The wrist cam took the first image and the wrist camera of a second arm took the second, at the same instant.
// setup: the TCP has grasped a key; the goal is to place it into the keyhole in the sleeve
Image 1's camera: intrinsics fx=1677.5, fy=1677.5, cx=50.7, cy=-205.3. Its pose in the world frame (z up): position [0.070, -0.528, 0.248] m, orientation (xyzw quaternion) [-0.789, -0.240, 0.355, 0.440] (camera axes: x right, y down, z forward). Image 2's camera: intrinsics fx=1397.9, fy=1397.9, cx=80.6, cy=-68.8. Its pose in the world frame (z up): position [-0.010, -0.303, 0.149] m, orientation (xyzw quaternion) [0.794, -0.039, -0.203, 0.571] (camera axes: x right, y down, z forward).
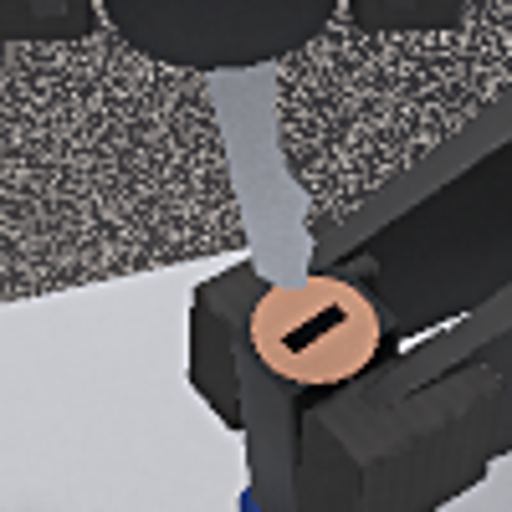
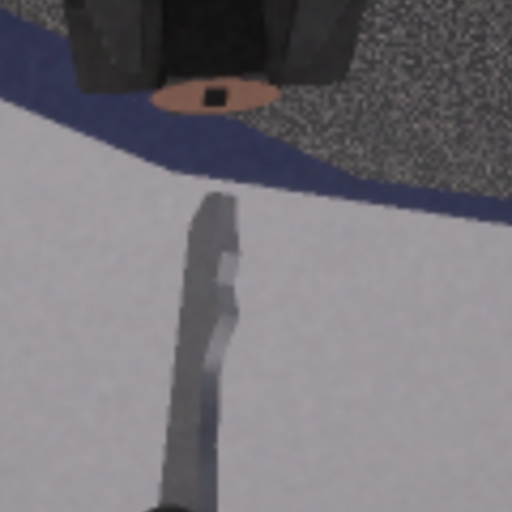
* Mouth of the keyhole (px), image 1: (314, 328)
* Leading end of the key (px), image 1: (296, 281)
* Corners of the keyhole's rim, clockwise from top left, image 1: (279, 339), (334, 302), (349, 317), (293, 355)
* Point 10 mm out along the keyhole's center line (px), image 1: (310, 269)
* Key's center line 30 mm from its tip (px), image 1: (242, 57)
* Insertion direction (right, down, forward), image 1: [0.13, 0.80, 0.59]
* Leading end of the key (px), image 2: (221, 195)
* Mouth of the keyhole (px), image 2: (215, 96)
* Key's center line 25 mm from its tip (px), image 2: (194, 453)
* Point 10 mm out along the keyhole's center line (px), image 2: (221, 192)
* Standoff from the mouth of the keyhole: 10 mm
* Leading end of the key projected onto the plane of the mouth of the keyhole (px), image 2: (215, 101)
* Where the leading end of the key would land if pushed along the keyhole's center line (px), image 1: (300, 338)
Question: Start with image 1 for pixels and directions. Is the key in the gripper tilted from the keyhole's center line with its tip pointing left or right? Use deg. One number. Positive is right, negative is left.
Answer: 7
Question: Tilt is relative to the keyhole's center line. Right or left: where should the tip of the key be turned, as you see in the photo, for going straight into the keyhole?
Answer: left
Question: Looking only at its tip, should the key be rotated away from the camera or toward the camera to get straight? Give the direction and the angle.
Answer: Away from the camera, 7°
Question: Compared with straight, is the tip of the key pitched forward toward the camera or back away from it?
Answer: The tip is pitched forward toward the camera.
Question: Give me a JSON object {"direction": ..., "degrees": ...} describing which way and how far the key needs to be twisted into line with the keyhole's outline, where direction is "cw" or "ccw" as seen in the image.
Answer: {"direction": "ccw", "degrees": 33}
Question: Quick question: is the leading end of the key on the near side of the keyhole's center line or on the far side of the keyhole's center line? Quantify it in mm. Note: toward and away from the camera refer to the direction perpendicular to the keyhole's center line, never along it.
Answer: Near side, 1 mm
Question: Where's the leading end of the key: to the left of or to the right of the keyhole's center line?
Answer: Left
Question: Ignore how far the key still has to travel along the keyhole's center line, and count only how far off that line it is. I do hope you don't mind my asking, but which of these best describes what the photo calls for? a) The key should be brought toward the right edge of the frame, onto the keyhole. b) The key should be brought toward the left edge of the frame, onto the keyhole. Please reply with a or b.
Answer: a
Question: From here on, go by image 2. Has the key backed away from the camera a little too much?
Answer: Yes
